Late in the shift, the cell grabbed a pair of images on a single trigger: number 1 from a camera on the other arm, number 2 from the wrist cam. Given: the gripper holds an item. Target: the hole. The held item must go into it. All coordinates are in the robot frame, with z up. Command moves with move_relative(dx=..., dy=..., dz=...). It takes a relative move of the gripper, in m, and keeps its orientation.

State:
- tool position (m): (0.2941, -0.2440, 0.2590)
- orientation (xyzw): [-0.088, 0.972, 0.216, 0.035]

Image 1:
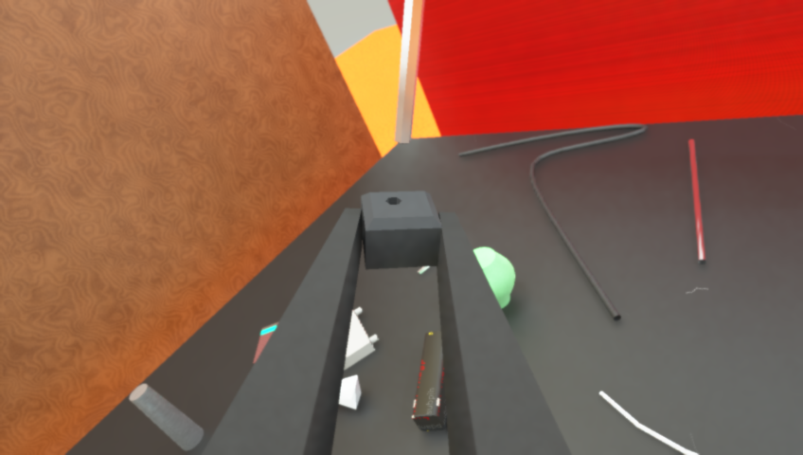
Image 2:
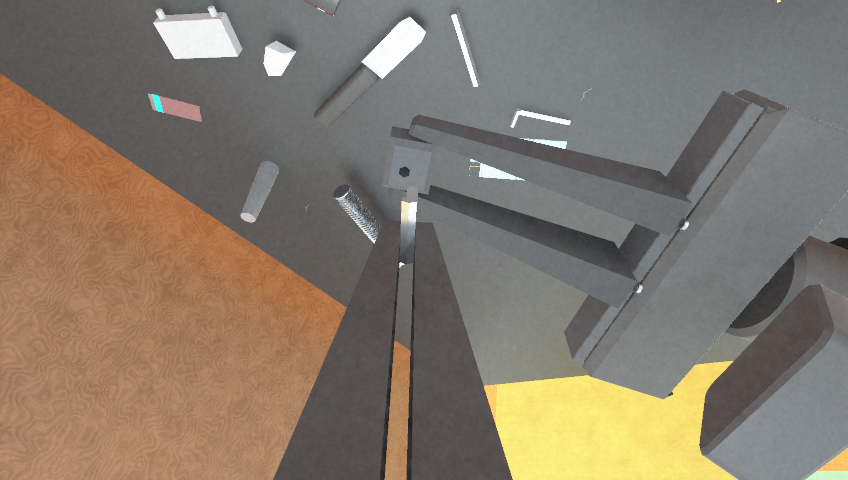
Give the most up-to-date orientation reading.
[-0.088, 0.972, 0.216, 0.035]
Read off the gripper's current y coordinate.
-0.2440 m
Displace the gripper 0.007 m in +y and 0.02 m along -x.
move_relative(dx=-0.0200, dy=0.0070, dz=0.0000)
